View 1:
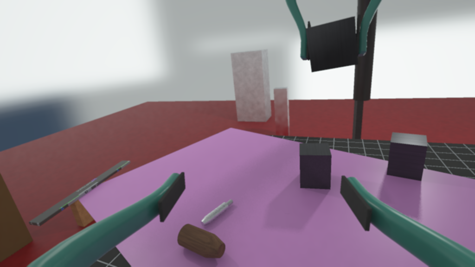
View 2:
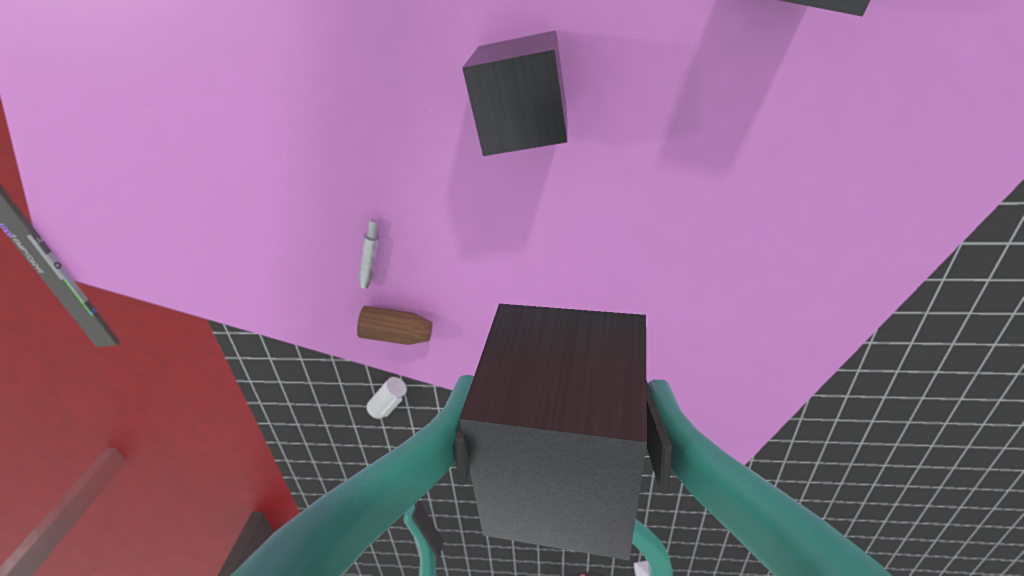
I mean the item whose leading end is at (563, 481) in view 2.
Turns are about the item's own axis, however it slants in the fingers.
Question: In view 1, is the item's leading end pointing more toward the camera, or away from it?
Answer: Toward
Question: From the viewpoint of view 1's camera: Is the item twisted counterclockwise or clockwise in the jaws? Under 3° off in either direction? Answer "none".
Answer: Counterclockwise
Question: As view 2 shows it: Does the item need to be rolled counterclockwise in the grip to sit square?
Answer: Yes
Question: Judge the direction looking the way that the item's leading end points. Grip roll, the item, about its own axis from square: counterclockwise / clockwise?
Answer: Clockwise
